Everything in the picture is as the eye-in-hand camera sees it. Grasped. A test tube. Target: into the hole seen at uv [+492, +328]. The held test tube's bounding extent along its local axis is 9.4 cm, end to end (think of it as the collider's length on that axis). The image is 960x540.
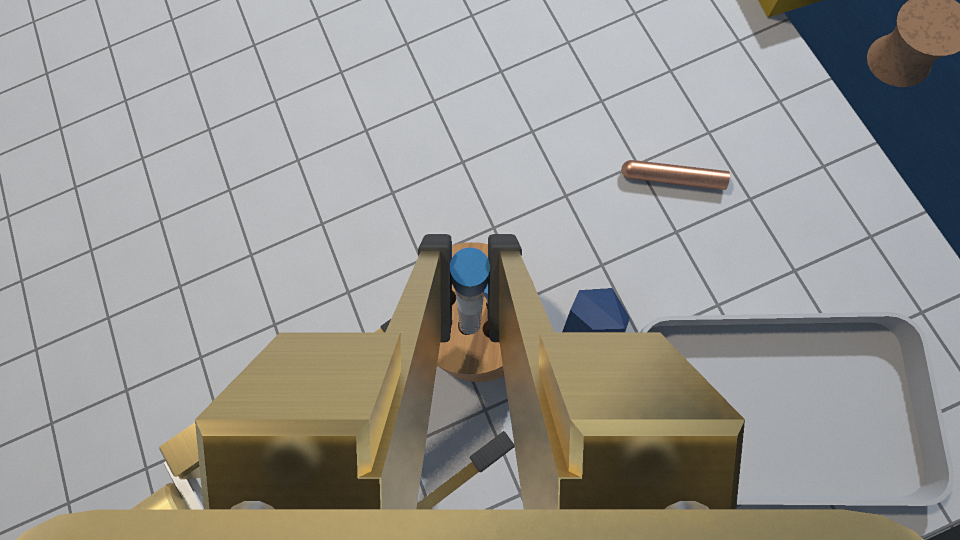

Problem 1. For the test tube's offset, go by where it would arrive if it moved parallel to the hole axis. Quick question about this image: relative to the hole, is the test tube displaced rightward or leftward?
It's displaced leftward.
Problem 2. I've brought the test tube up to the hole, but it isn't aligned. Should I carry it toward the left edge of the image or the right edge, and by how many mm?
The right edge, 4.2 mm
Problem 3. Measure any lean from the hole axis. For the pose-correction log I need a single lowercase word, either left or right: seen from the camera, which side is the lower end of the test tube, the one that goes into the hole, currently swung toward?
left
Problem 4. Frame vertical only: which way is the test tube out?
Toward the bottom
